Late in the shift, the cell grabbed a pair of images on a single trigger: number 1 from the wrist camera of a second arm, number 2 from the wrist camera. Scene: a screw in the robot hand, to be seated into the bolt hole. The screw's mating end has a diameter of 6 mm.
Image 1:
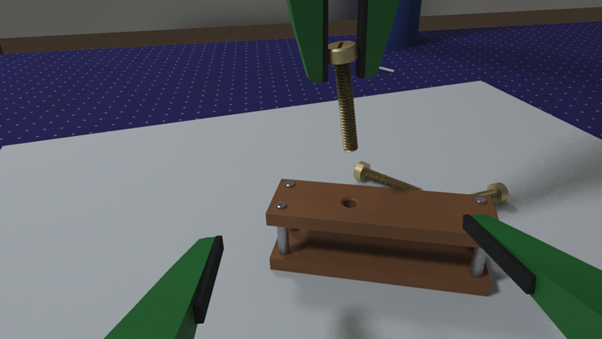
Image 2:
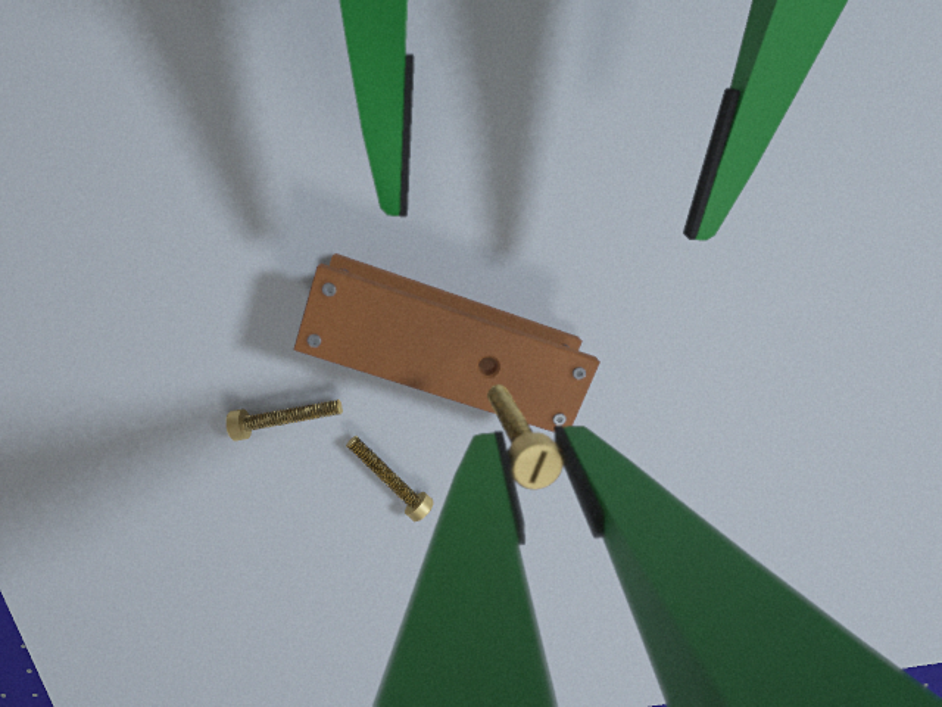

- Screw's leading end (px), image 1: (350, 148)
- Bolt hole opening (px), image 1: (349, 202)
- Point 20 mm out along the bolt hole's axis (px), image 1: (351, 161)
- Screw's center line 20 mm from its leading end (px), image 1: (346, 101)
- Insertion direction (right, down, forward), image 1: [0.03, 0.86, 0.51]
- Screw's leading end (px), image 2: (497, 394)
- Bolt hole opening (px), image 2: (488, 367)
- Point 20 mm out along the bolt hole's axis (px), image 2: (493, 388)
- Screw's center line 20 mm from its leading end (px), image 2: (514, 424)
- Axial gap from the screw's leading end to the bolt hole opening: 2.64 cm
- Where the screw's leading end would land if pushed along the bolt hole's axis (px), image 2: (490, 364)
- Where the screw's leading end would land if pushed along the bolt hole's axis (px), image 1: (348, 203)

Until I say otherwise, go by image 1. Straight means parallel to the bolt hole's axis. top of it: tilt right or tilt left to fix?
right

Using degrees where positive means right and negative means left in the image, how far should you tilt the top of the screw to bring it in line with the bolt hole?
7°

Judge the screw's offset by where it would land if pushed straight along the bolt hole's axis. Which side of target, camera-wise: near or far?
Near.

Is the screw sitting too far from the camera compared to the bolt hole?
No
